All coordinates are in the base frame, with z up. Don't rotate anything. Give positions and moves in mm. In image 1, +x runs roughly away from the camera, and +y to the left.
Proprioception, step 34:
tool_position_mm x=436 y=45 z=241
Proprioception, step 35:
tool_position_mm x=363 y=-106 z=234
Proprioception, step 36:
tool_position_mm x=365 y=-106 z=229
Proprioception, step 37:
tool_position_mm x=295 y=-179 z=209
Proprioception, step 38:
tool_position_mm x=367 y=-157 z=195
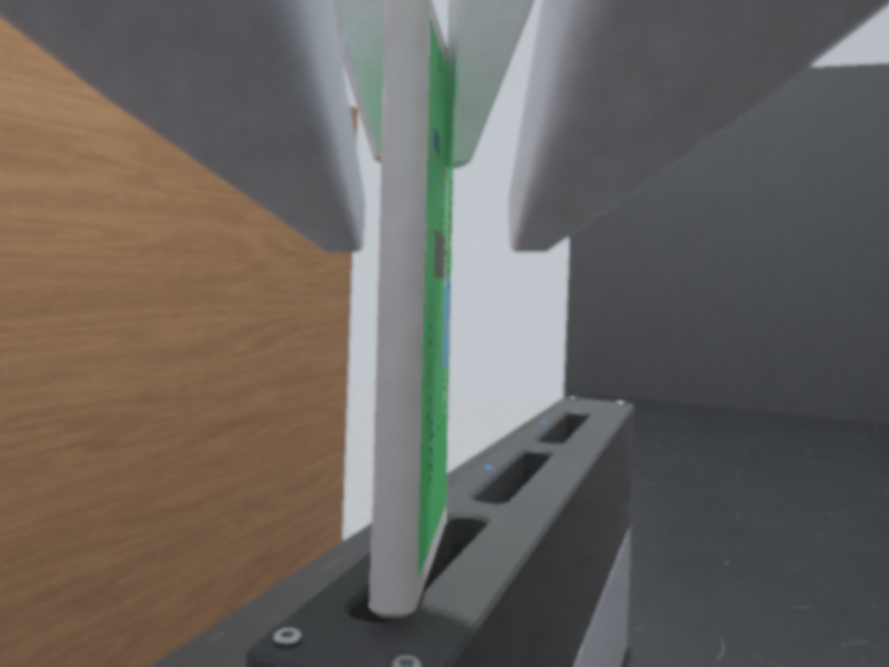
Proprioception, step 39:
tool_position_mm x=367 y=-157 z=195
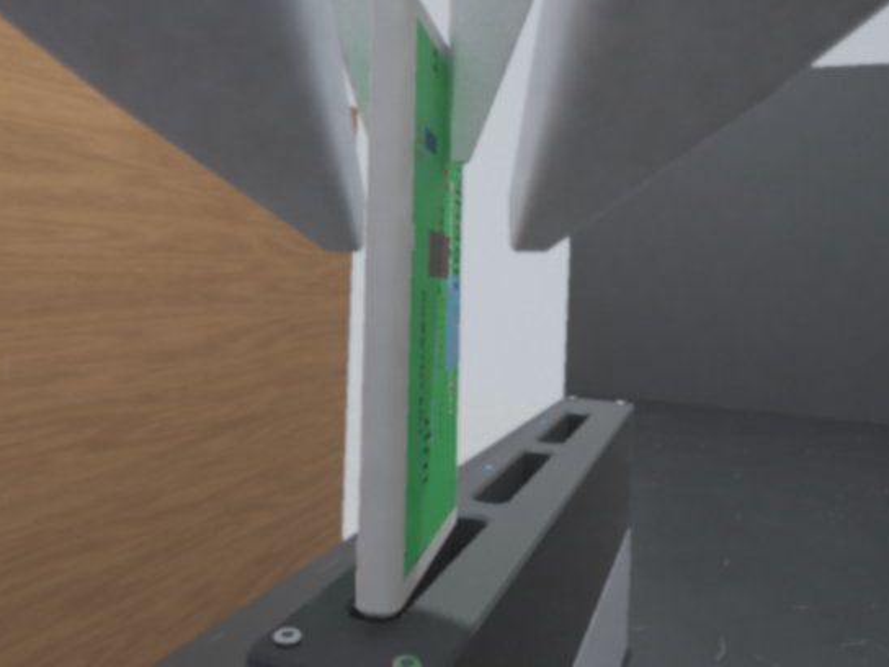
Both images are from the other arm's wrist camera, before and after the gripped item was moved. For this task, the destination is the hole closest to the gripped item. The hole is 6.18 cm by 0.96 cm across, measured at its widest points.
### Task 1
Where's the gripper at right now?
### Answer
x=367 y=-157 z=195

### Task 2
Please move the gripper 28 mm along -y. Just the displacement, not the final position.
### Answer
x=0 y=-28 z=0

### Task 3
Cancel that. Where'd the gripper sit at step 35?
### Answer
x=363 y=-106 z=234
